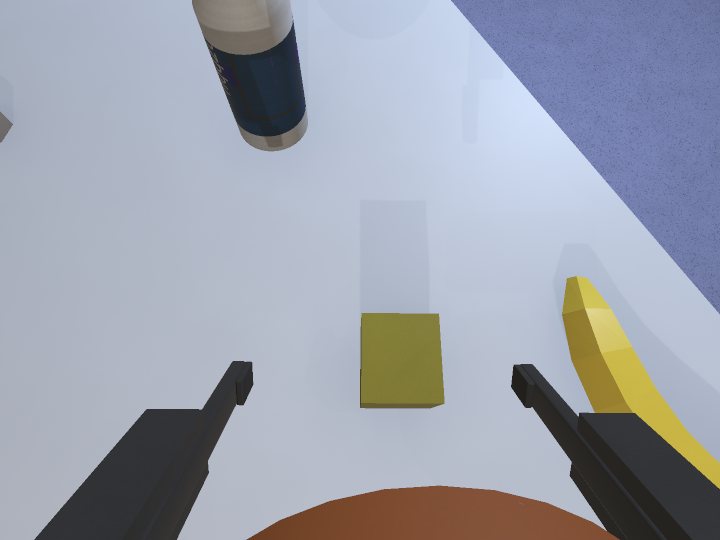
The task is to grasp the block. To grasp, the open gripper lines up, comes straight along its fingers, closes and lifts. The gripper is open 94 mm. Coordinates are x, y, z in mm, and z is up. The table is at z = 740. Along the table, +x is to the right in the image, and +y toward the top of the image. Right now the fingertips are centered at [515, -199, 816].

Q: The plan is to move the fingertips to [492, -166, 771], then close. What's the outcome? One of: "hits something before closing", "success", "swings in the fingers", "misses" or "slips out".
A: hits something before closing

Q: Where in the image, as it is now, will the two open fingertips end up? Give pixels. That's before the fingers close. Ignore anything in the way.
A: [230, 315] and [423, 317]

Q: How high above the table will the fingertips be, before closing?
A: 31 mm

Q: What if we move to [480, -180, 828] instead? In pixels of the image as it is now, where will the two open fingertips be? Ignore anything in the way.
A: [151, 313] and [418, 315]

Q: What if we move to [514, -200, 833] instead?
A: [237, 369] and [526, 372]

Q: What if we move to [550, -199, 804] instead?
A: [349, 377] and [589, 379]
